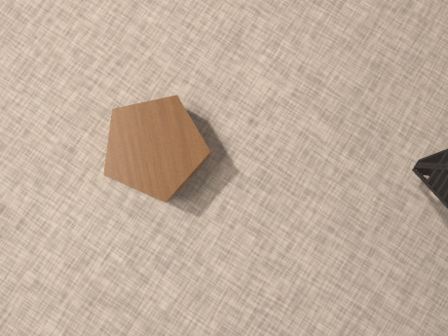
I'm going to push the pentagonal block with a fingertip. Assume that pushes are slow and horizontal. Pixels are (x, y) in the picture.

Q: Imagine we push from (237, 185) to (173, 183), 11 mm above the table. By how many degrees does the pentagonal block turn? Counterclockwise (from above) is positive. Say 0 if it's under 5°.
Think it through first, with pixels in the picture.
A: In the picture, it goes mostly left.
The center of mass is at (157, 148).
The push's line passes below the center of mass.
Pushing left, below the center of mass, turns it clockwise.
Answer: -14
